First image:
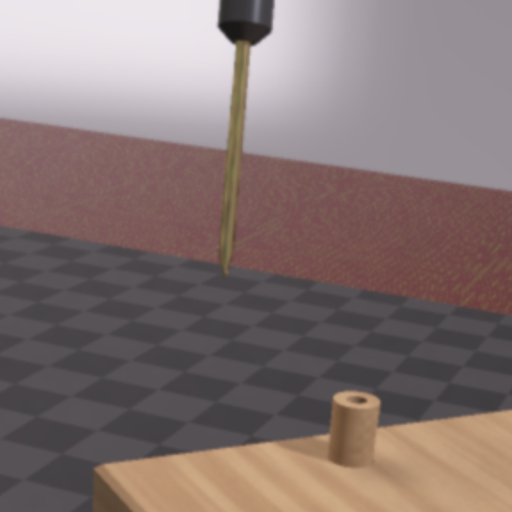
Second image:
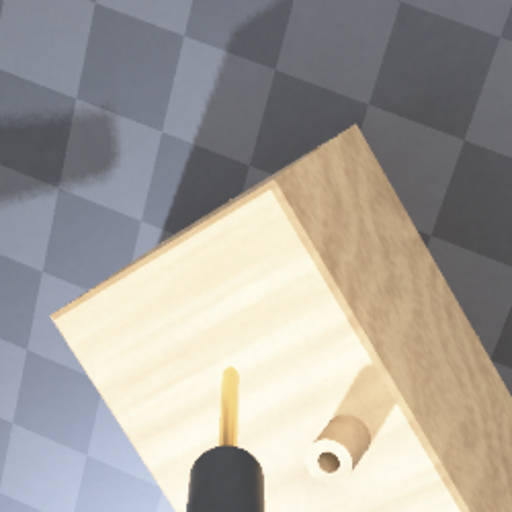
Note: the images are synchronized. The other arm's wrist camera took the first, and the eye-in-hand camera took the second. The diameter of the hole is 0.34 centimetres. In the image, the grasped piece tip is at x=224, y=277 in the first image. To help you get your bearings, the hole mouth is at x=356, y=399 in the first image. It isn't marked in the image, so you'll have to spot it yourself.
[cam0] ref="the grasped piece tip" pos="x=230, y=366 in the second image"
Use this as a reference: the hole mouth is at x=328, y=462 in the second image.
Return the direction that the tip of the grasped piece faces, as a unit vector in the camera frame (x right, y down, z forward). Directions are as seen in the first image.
[-0.08, 1.00, 0.05]

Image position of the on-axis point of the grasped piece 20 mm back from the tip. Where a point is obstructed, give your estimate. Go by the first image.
x=235, y=136

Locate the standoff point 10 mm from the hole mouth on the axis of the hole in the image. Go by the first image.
x=363, y=337

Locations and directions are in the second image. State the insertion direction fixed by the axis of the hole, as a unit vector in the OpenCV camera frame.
[0.33, -0.42, 0.85]

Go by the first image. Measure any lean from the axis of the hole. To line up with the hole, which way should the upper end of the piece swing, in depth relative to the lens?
Toward the lens

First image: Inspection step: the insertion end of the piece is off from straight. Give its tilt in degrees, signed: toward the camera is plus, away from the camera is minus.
20°

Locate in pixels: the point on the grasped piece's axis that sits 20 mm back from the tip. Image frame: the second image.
x=228, y=425

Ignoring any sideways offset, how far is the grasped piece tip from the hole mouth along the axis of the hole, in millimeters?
19.3 mm

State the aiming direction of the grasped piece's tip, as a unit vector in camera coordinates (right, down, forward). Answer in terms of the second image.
[-0.02, -0.42, 0.91]

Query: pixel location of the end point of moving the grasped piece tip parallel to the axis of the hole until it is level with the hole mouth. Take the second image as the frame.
x=279, y=320

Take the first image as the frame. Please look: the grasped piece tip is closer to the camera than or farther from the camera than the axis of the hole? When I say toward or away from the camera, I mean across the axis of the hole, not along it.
Closer

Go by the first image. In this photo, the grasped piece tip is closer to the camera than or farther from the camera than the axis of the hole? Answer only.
Closer

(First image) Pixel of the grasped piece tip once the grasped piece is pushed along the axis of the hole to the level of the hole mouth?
x=216, y=403

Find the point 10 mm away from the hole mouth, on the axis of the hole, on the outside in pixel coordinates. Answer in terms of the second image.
x=307, y=490
